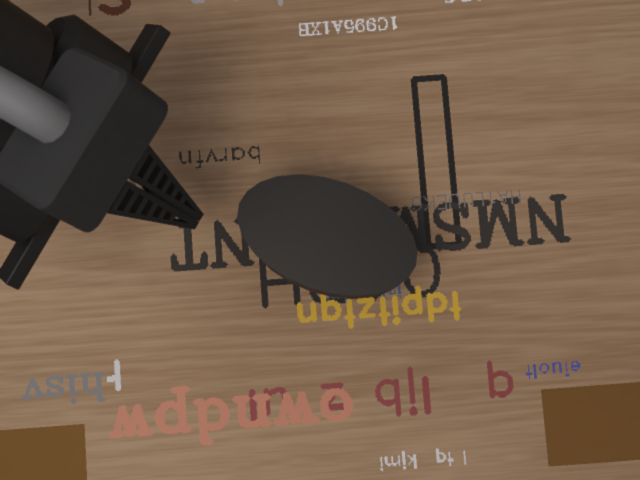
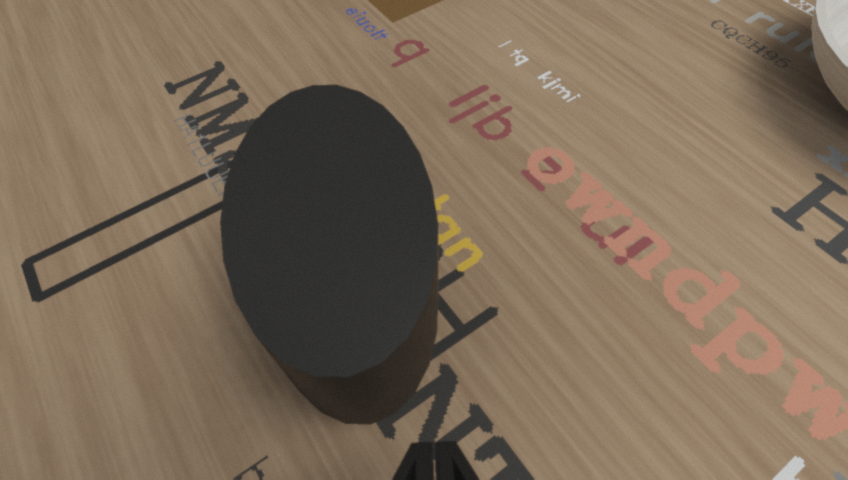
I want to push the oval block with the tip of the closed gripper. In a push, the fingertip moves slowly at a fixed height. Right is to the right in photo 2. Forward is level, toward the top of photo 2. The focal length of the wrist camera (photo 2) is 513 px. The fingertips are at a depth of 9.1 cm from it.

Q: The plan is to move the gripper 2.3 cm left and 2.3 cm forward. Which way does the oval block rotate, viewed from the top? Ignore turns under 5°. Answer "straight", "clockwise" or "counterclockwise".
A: clockwise
